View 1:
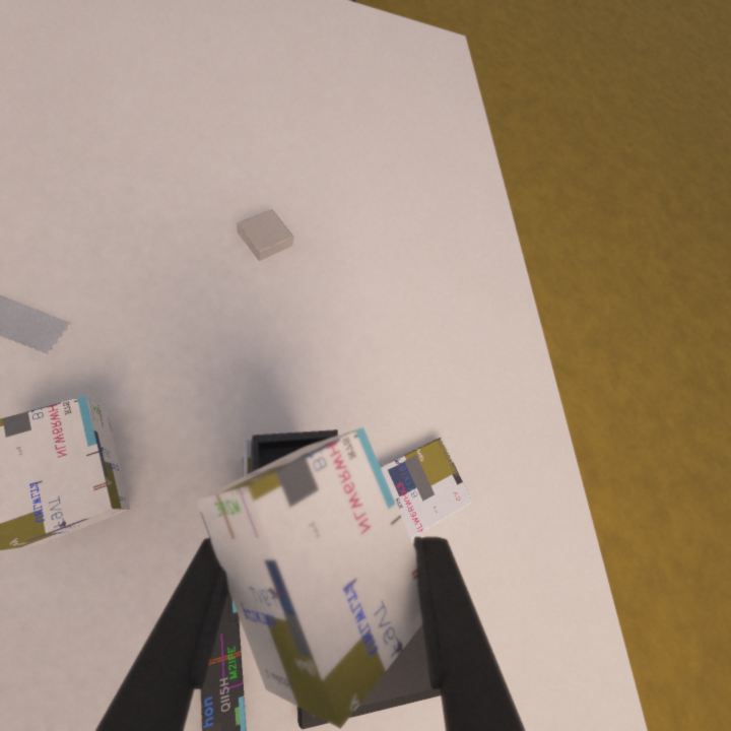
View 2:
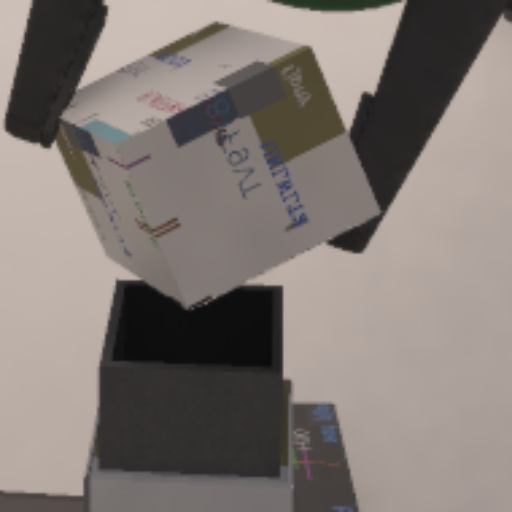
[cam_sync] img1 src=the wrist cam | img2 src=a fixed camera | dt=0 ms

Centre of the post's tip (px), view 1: [300, 496]
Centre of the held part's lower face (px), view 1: [286, 552]
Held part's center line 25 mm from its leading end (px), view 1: [346, 552]
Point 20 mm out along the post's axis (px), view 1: [311, 493]
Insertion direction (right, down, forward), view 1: [-0.27, 0.36, 0.89]
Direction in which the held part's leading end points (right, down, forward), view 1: [-0.63, 0.35, 0.69]
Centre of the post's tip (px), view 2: [195, 324]
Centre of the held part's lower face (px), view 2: [237, 237]
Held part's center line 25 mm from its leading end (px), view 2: [175, 94]
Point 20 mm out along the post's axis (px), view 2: [198, 198]
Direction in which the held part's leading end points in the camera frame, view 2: [0.41, 0.89, 0.21]
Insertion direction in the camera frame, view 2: [0.00, 0.96, 0.27]
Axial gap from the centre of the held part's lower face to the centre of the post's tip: 10 mm
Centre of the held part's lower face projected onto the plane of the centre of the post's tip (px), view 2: [235, 296]
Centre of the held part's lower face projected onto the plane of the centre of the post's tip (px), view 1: [282, 549]
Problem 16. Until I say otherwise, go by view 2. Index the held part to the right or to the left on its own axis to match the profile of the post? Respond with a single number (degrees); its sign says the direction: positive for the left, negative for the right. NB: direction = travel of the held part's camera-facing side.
21
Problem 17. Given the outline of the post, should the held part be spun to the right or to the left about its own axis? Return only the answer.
Left
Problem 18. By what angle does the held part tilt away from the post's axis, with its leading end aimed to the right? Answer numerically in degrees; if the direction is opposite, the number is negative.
24
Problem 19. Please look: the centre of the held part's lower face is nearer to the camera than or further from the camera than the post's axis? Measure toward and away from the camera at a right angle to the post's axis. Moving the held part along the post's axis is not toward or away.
Further
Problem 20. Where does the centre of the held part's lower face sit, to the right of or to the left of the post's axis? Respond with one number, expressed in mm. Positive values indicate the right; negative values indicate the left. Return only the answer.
6
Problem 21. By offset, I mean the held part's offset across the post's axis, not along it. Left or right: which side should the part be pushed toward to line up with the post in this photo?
left
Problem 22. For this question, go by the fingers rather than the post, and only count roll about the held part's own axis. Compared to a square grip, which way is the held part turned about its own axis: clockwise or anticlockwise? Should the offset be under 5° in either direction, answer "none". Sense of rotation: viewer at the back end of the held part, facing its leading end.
Anticlockwise
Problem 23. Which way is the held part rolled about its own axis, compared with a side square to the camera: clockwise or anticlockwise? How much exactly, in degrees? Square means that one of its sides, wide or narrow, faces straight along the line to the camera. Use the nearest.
Anticlockwise, 13°
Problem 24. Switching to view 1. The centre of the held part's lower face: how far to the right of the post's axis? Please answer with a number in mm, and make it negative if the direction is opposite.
-4
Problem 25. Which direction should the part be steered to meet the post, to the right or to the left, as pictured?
It should be steered to the right.
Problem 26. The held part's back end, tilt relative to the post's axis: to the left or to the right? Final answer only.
Right
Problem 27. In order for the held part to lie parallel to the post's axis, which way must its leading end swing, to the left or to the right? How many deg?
Right, 24°
